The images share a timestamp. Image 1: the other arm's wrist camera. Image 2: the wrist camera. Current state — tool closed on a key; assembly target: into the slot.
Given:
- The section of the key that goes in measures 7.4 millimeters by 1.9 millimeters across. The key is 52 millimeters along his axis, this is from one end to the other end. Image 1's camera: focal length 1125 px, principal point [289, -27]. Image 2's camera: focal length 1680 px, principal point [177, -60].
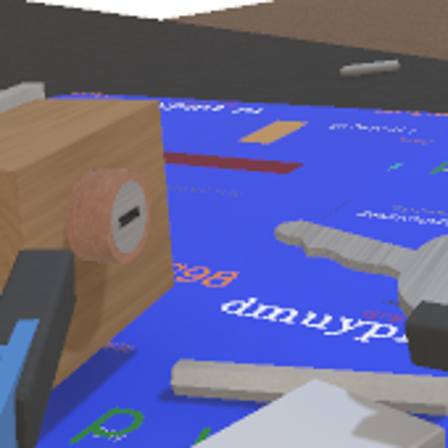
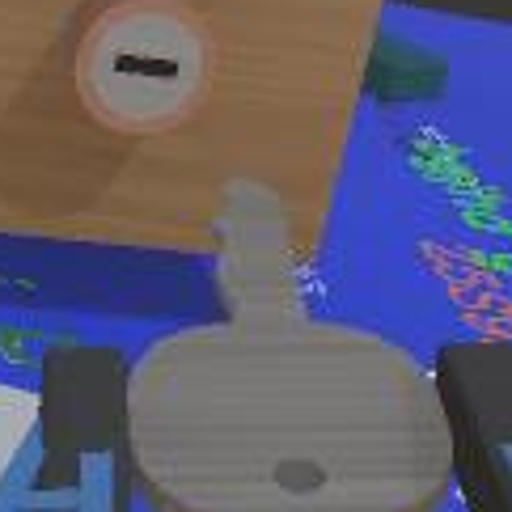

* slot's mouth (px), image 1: [129, 216]
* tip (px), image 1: [277, 231]
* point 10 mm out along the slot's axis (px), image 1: [176, 219]
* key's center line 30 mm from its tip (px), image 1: [430, 272]
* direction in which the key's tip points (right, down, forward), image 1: [-0.87, -0.13, 0.48]
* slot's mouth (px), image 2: [146, 66]
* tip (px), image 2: [237, 186]
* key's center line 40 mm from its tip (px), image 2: [287, 436]
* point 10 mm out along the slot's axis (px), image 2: [166, 96]
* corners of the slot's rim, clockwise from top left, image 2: [117, 53], [179, 61], [175, 79], [113, 71]
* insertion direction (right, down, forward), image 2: [-0.24, -0.27, 0.93]
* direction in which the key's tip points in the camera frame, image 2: [-0.07, -0.37, 0.93]
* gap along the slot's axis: 29 mm
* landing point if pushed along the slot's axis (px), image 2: [170, 88]
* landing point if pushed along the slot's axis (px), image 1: [139, 222]
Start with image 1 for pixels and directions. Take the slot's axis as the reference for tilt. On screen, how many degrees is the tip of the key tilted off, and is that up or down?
10°, up
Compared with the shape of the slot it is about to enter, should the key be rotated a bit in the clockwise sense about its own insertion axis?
Yes
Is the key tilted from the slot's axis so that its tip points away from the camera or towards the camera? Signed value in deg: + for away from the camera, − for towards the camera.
6
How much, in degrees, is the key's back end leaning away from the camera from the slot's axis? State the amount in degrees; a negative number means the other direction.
-6
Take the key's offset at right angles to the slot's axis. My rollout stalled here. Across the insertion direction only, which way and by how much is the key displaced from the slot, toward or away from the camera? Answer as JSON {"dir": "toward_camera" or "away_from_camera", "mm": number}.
{"dir": "away_from_camera", "mm": 4}
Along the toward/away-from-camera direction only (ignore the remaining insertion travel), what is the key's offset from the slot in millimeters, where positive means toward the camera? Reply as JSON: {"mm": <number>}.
{"mm": -4}
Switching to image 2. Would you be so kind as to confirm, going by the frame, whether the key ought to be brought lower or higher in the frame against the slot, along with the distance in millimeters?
Higher, 3 mm
